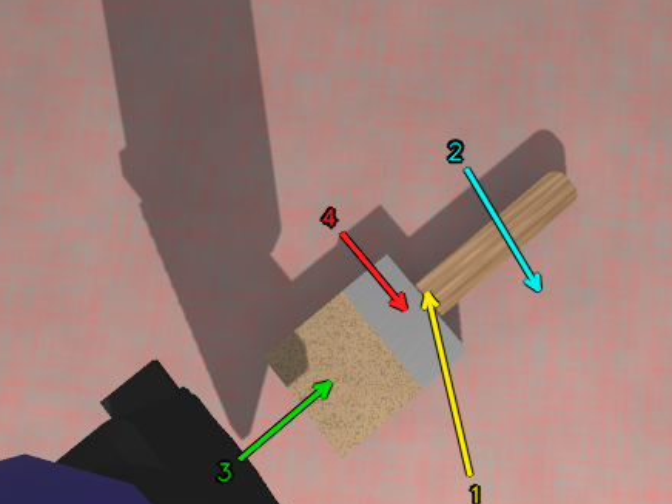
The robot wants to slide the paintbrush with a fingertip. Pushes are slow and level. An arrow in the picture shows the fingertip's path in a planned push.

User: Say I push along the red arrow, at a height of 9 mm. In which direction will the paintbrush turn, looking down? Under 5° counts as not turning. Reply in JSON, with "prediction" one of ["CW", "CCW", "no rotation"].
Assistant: {"prediction": "no rotation"}
